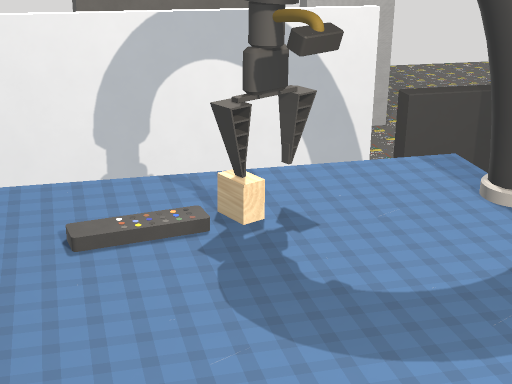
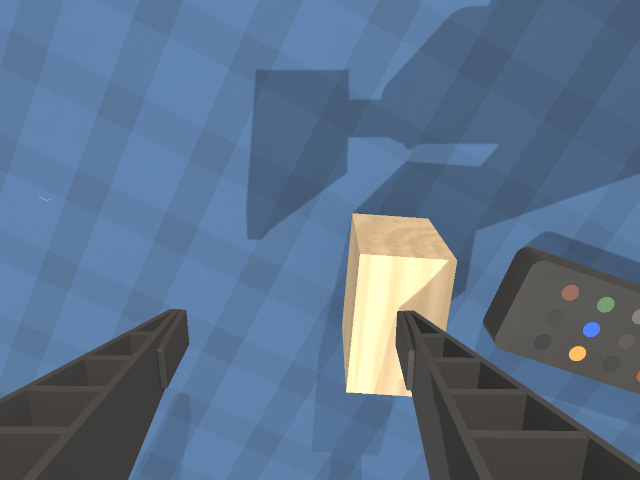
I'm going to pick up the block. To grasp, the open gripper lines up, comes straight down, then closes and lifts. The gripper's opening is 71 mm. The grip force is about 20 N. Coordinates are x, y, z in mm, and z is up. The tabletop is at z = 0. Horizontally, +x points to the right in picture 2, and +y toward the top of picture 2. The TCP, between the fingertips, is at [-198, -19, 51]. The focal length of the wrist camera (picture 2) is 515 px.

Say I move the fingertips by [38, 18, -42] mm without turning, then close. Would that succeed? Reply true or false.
true
